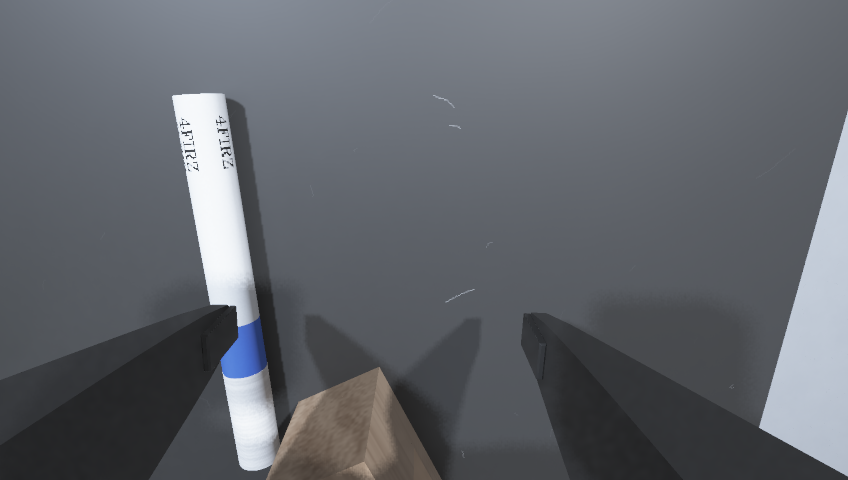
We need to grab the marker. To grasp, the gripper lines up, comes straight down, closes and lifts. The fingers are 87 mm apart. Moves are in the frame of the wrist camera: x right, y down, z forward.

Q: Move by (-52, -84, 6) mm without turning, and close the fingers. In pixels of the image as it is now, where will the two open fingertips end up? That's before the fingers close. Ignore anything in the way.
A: (80, 53) and (354, 63)

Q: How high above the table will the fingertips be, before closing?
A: 10 mm

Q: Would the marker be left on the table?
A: Yes.

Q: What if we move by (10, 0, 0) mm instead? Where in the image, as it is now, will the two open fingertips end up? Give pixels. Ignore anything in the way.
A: (271, 321) and (554, 328)

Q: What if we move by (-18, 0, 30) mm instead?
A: (220, 307) and (457, 313)
